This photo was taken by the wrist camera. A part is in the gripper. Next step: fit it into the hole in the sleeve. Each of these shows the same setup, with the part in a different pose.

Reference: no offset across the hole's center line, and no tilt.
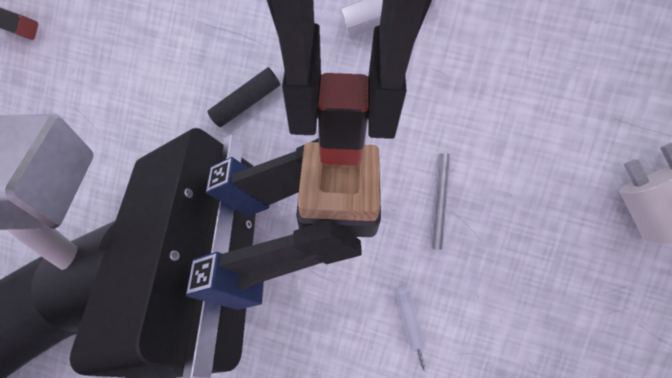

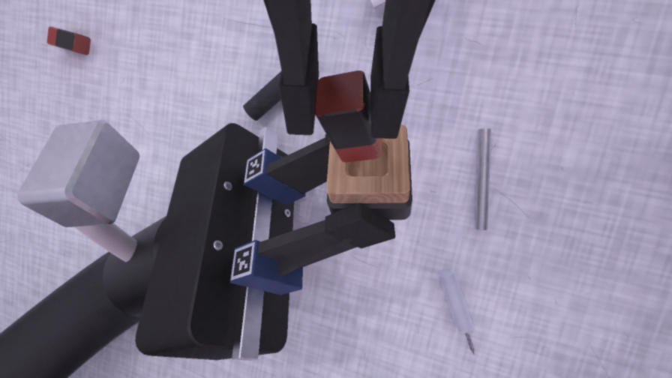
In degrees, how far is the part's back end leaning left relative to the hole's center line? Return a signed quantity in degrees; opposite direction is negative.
9
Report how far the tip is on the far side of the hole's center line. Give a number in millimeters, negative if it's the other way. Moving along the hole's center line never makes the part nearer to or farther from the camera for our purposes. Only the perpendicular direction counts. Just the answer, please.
-3
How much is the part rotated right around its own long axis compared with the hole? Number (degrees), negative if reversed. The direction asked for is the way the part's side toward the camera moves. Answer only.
1
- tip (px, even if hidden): [360, 143]
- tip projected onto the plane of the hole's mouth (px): [363, 164]
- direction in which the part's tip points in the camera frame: [0.28, 0.41, 0.87]

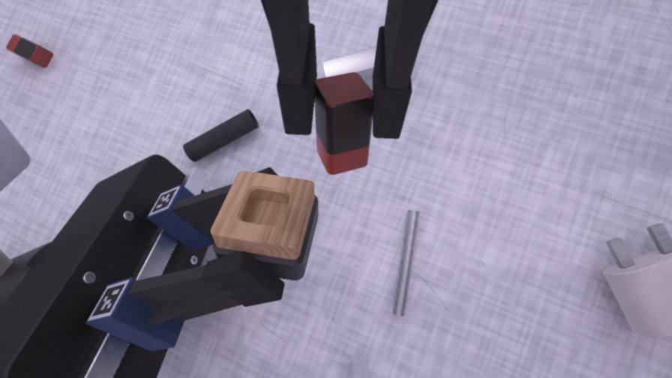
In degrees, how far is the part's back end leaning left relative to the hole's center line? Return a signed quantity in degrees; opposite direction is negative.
2
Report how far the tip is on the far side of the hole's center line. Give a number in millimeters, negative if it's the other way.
5
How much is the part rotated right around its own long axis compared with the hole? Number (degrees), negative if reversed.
29
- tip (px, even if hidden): [341, 157]
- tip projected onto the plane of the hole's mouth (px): [339, 191]
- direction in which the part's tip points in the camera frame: [-0.01, 0.65, 0.76]
